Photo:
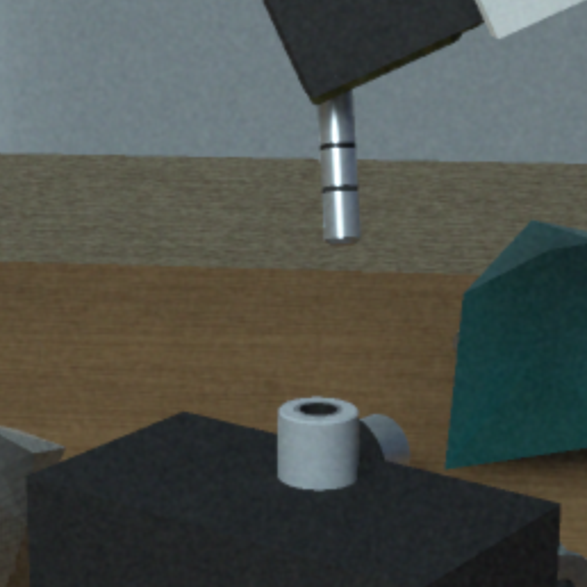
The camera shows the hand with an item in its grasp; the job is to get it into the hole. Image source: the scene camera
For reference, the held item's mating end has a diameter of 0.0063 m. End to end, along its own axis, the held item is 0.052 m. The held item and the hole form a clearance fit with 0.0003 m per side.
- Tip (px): [342, 244]
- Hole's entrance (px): [318, 409]
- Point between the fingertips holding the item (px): [307, 35]
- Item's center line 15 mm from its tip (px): [338, 159]
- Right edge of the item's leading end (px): [355, 244]
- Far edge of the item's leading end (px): [343, 246]
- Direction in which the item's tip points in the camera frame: [0.04, 1.00, -0.09]
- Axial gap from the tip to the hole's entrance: 30.3 mm
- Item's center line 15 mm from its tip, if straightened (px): [344, 159]
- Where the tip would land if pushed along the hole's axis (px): [340, 410]

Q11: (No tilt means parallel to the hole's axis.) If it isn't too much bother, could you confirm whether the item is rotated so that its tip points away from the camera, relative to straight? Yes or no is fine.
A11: No

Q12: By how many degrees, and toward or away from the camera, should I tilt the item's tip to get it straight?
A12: 20 degrees, away from the camera.

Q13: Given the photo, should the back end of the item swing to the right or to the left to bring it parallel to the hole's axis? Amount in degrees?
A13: 4° right

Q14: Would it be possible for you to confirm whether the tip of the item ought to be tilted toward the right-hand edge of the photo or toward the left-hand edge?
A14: It ought to be tilted toward the left-hand edge.

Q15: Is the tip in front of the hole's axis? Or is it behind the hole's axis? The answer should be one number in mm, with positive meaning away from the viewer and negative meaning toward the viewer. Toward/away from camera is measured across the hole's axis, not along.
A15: -0.7

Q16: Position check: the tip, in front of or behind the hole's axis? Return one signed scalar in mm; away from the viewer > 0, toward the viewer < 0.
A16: -0.7
